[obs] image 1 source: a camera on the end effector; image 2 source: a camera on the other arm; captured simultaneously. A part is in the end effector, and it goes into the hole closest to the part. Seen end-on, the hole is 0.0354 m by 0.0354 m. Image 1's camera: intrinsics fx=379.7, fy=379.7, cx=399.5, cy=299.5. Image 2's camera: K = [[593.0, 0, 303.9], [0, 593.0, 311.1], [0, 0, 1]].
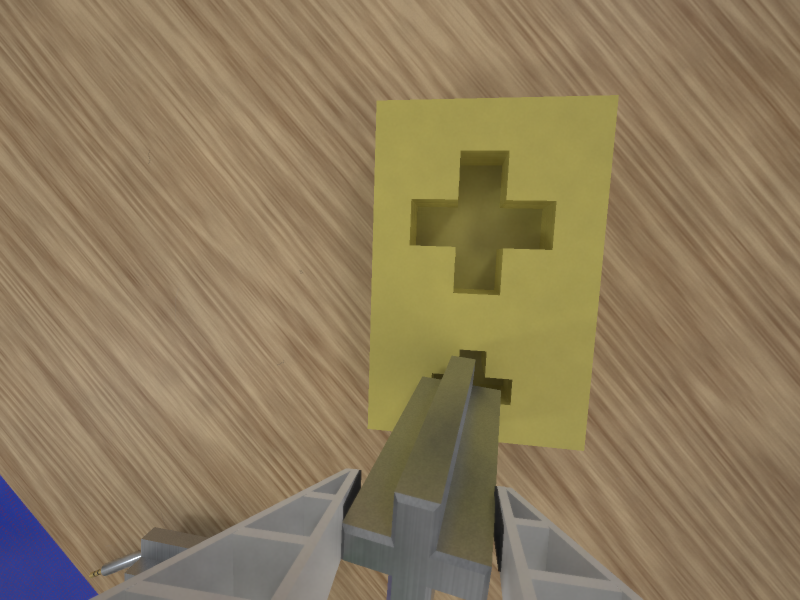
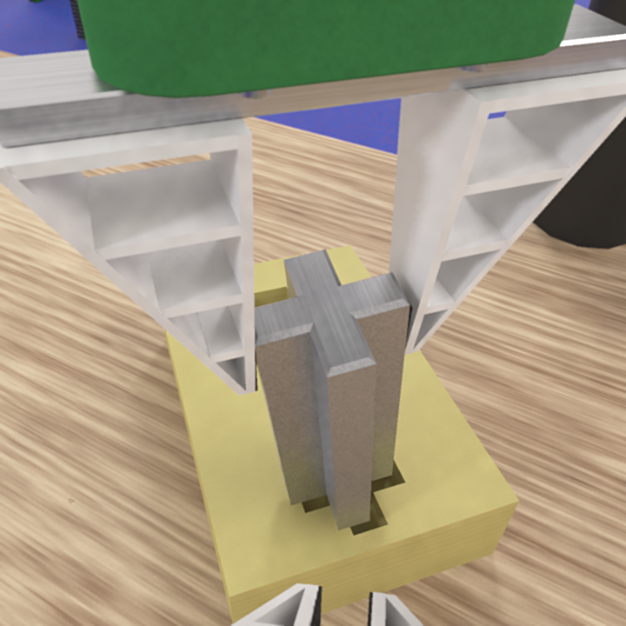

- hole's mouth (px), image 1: [470, 389]
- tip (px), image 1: [459, 392]
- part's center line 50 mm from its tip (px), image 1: [439, 462]
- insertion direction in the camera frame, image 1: [0.15, -0.11, 0.98]
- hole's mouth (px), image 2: [349, 482]
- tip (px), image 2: [337, 477]
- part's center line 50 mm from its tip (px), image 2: [332, 396]
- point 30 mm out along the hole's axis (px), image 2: [356, 427]
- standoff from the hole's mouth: 5.7 mm
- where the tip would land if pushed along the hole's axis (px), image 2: [336, 486]
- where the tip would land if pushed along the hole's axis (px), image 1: [459, 388]
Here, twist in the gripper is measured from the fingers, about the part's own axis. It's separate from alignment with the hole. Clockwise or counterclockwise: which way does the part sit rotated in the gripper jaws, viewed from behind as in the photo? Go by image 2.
Clockwise
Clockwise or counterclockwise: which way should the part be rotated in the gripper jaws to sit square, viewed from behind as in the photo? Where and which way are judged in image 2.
Counterclockwise
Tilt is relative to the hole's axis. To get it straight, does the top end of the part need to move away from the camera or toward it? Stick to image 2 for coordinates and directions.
Away
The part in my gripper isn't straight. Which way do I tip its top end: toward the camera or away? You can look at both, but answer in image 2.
Away from the camera.
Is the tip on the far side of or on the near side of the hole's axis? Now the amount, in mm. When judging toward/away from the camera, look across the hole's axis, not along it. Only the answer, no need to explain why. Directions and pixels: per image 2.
near side, 2.3 mm
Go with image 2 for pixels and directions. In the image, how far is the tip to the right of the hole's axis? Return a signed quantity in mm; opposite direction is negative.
-4.3
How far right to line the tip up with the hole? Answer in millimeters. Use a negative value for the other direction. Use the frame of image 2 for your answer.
4.3
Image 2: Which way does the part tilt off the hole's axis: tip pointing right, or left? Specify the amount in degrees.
right, 4 deg
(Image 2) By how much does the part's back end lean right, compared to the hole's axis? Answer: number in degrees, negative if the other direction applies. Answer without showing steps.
-4
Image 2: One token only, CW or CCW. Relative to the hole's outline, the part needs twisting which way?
CCW
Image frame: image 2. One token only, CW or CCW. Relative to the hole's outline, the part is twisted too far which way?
CW
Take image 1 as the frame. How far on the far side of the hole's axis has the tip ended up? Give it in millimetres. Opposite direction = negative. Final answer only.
-0.5
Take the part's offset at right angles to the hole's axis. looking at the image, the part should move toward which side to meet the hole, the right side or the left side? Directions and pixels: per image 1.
the right side
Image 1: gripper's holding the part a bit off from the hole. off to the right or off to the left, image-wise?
to the left
